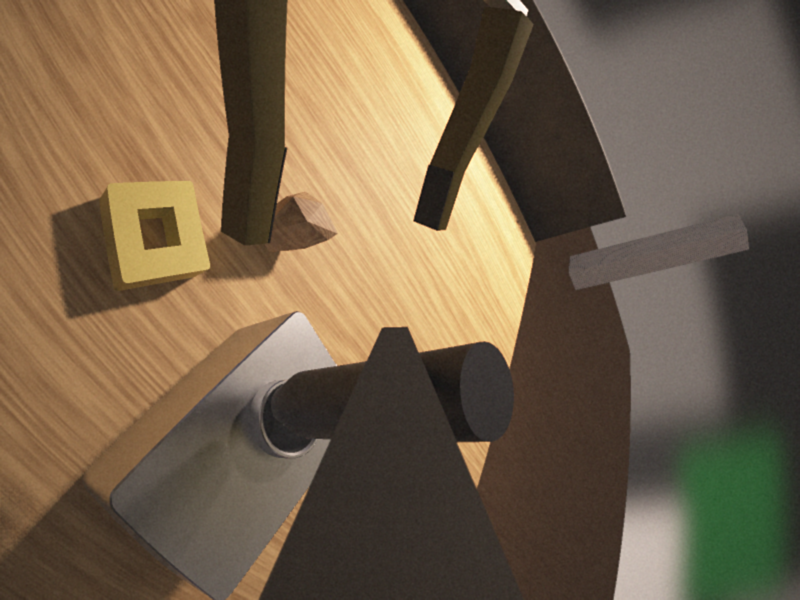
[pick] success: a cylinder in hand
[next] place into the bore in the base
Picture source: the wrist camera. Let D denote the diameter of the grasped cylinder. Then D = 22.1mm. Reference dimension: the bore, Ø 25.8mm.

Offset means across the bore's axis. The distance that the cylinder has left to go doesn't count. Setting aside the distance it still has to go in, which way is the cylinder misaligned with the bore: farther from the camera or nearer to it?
Nearer

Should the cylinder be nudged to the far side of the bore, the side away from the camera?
Yes

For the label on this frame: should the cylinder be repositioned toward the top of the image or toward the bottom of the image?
Bottom

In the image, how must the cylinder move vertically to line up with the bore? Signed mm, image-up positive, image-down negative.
-5.0 mm

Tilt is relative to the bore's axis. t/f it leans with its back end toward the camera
true

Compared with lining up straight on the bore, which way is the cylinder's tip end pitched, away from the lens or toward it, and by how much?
Away from the lens, 5.6°

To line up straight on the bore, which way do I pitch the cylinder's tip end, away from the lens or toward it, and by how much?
Toward the lens, 5.6°
